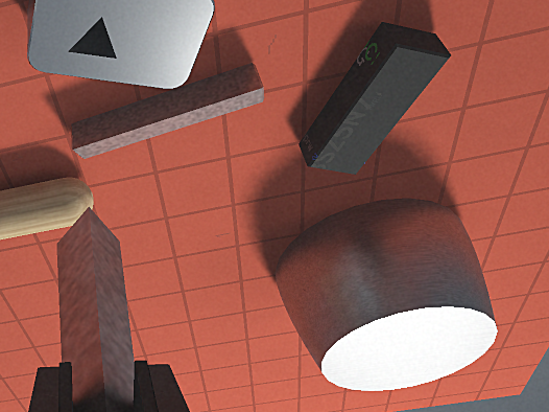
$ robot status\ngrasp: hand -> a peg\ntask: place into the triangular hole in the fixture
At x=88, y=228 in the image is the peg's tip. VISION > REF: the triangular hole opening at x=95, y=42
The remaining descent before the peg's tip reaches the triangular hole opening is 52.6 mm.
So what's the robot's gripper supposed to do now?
Twist the peg 11 degrees clockwise, as seen from its tail end. Move the peg 5 mm right and 2 mm closer to the camera. Then push it straight in.
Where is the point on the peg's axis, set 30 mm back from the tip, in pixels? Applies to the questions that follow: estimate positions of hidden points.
x=101, y=391
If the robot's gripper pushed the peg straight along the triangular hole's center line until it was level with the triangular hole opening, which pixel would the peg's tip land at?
x=75, y=51
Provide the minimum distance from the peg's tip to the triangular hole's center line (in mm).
5 mm
